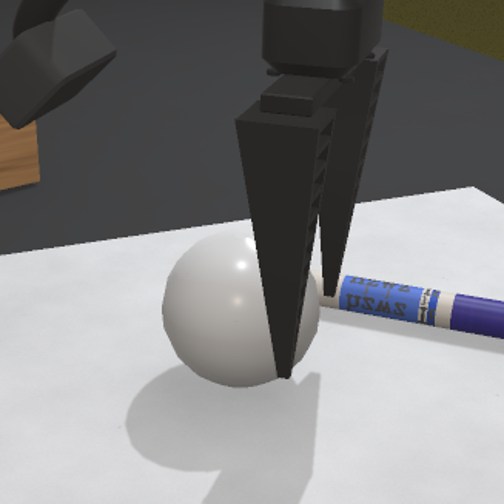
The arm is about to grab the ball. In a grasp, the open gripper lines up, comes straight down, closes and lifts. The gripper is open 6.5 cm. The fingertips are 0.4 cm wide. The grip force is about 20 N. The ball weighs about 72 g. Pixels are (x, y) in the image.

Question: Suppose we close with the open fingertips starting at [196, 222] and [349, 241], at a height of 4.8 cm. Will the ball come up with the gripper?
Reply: No.
